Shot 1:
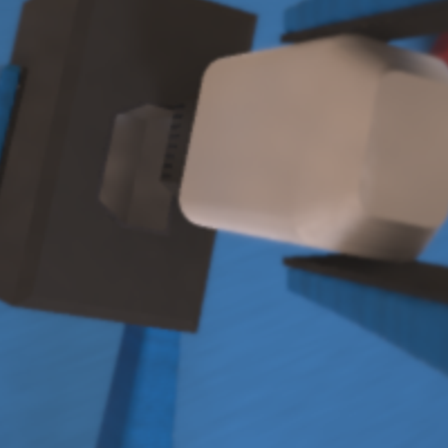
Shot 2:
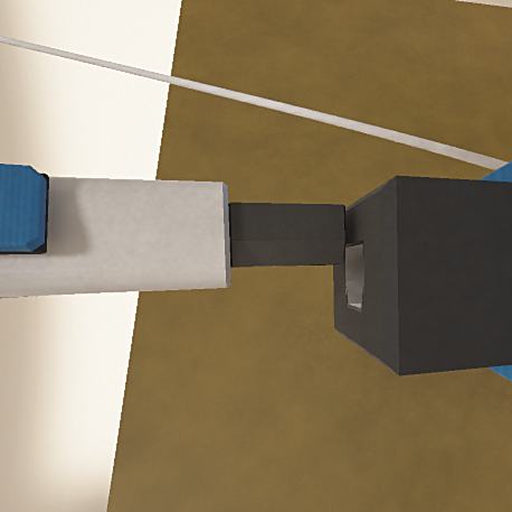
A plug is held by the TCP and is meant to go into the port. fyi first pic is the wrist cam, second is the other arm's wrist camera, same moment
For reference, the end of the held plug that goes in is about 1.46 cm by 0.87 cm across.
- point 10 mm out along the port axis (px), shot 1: (170, 164)
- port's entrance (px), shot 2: (353, 276)
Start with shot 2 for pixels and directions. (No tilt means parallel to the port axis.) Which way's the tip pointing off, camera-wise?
Away from the camera.
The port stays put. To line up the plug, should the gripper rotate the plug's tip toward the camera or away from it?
Rotate the tip 2° toward the camera.
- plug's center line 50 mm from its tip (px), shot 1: (410, 150)
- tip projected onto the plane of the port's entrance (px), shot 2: (349, 237)
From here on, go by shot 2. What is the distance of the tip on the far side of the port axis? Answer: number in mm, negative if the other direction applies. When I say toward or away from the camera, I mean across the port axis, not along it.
3.6
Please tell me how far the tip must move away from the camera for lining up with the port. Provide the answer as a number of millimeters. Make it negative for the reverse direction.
-3.6
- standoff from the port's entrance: 1.9 mm
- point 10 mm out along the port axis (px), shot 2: (285, 277)
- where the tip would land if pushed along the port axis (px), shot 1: (193, 148)
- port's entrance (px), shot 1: (142, 164)
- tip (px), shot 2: (337, 237)
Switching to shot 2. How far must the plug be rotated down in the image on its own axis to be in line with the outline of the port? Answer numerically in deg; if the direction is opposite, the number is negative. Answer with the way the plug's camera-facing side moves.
0
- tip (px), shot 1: (198, 148)
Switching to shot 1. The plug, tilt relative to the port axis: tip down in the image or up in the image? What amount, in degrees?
up, 1°
